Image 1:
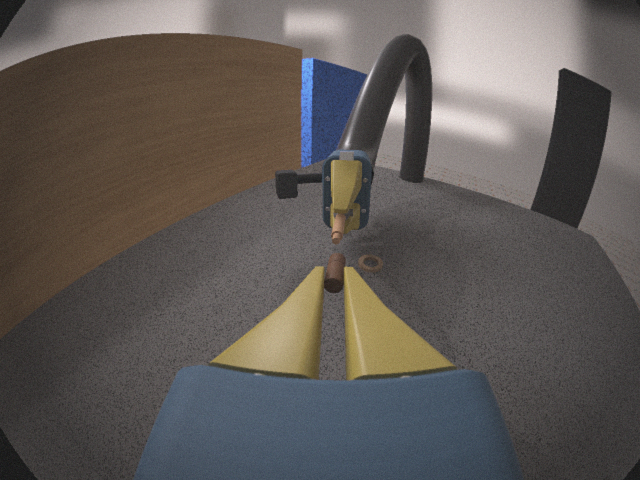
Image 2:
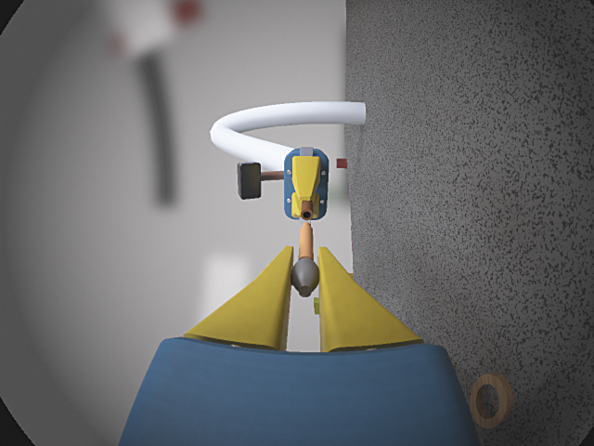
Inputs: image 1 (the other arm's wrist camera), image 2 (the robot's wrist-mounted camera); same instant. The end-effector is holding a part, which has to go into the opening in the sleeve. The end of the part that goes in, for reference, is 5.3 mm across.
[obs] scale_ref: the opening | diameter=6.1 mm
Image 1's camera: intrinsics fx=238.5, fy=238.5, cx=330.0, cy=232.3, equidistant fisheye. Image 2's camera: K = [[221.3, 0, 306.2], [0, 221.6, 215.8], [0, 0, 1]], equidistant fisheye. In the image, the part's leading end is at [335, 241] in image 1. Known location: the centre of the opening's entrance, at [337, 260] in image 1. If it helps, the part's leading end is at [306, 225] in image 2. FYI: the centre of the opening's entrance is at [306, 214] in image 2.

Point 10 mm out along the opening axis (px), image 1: [339, 251]
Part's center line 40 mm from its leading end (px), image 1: [340, 218]
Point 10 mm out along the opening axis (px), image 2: [306, 220]
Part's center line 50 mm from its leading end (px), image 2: [305, 273]
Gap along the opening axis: 23.0 mm
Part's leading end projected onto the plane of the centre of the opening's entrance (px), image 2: [307, 211]
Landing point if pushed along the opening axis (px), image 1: [332, 259]
